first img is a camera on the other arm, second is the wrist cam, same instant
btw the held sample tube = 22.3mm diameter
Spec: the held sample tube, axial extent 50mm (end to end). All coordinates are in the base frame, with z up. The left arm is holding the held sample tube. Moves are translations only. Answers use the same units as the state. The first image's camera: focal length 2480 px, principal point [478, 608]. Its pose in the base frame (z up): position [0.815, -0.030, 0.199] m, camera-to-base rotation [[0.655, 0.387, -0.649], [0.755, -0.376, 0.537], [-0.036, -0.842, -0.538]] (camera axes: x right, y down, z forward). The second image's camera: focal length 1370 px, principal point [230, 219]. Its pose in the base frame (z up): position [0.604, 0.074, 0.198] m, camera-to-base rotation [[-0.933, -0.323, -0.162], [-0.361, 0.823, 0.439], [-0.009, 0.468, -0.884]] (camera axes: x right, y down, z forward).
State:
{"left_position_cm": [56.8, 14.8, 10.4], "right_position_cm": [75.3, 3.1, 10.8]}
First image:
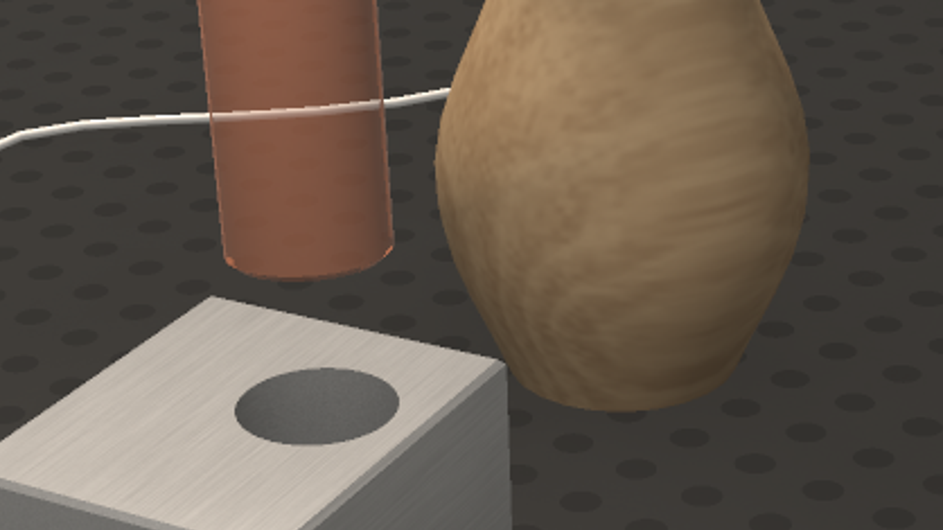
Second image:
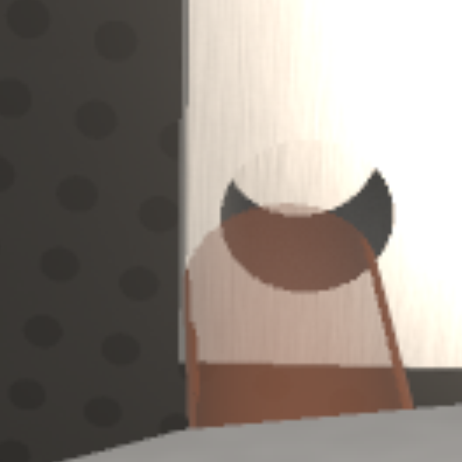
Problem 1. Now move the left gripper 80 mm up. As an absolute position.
[56.8, 14.8, 18.4]
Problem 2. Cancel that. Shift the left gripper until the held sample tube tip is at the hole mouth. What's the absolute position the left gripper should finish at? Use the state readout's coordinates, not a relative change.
[56.2, 15.1, 7.8]
